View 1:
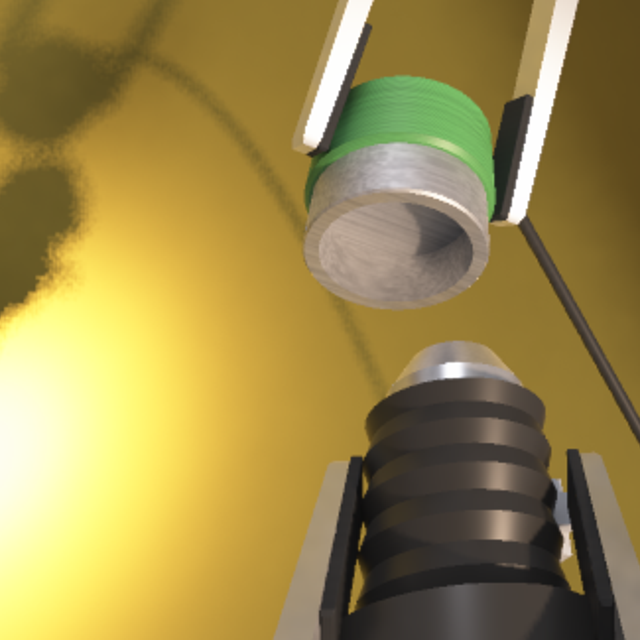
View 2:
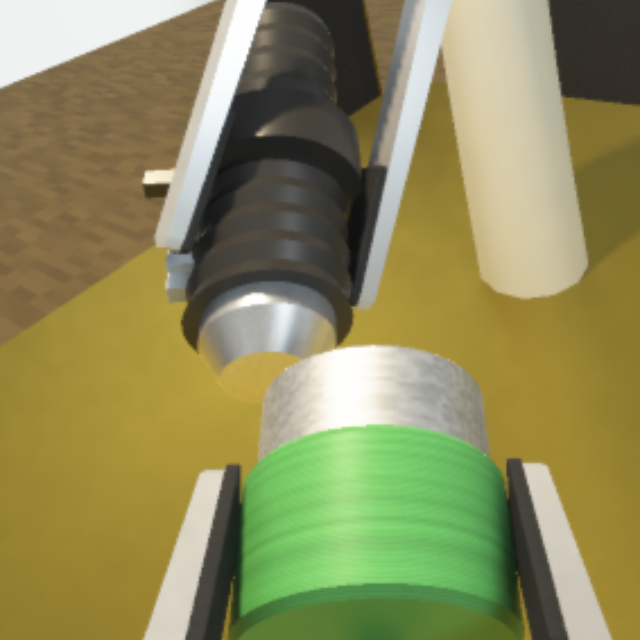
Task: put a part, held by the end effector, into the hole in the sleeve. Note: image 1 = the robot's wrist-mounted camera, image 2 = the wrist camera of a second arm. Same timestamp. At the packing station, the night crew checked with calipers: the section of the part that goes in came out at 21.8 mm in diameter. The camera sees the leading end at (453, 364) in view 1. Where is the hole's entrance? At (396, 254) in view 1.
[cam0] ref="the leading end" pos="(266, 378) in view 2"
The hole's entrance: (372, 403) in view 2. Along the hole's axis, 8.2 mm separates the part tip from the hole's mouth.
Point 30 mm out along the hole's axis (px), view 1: (379, 471)
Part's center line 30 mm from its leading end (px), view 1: (464, 615)
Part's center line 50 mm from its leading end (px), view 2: (275, 121)
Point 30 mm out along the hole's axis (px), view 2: (369, 206)
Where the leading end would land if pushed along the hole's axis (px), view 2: (260, 440)
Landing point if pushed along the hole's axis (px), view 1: (453, 315)
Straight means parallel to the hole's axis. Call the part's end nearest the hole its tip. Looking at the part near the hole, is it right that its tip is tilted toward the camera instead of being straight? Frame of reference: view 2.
Yes
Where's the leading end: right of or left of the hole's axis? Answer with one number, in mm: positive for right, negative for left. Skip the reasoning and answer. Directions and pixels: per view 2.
-15.6
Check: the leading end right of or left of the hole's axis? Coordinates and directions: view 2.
Left
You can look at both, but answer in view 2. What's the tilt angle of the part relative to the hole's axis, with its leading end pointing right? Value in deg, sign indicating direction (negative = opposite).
3.6
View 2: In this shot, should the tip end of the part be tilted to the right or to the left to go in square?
It should be tilted to the left.
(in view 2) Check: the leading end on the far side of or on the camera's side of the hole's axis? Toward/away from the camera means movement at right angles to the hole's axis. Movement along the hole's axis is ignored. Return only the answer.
Far side
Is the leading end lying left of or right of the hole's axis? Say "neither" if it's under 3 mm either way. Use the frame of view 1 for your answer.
Right
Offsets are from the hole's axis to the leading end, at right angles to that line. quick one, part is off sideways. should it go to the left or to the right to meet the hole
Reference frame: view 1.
to the left
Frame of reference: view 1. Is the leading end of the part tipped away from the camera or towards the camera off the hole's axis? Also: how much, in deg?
Towards, 3.1 degrees
